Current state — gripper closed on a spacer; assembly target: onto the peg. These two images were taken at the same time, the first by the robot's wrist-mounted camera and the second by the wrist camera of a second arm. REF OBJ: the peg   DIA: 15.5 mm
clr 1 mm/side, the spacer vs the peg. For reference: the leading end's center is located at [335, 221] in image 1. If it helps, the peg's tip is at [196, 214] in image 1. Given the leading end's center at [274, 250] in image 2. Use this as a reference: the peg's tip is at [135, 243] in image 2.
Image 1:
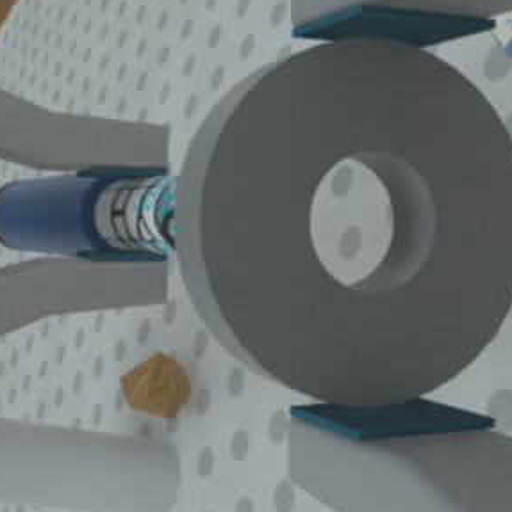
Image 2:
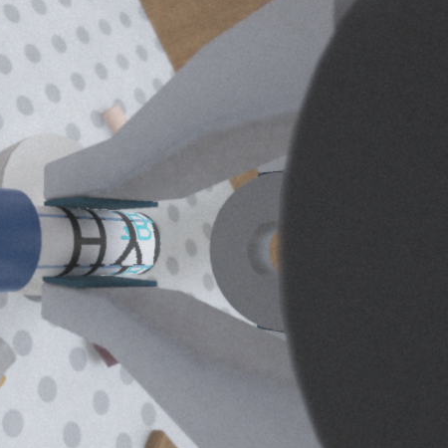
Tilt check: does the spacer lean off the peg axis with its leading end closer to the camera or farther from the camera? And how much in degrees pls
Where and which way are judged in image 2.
4° farther
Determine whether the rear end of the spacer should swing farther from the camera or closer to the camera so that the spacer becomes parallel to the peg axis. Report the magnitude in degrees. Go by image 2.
4° farther
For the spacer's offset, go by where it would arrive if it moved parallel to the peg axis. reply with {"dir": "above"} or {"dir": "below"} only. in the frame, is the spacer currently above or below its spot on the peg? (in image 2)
{"dir": "below"}
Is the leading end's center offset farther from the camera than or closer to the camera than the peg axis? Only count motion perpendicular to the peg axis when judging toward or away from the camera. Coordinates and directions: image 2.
Closer
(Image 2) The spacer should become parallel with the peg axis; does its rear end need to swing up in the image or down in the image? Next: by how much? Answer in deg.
0°
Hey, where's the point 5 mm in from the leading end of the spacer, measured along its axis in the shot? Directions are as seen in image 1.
[354, 221]
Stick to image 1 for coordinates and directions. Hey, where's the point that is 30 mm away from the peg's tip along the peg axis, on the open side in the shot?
[274, 213]
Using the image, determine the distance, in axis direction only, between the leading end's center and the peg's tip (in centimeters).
5.28
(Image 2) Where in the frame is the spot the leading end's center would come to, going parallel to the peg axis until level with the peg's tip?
[145, 248]
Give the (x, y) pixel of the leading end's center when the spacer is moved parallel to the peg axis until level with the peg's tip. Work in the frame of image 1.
[179, 220]
